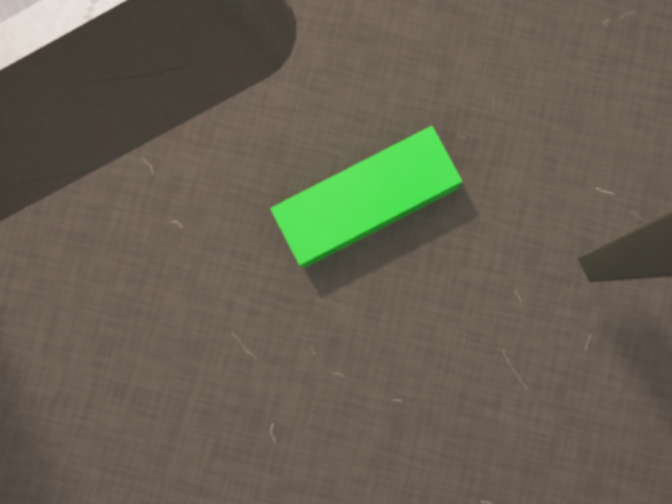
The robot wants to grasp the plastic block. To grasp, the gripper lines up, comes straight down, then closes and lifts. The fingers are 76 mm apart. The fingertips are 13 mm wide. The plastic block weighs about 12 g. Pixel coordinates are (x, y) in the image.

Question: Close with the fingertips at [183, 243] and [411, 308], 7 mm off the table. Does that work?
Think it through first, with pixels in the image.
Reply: Way in: clear.
The fingers overlap it by 4 mm from their tips.
They meet a corner or a slope.
That's too steep for friction to hold.
Answer: No
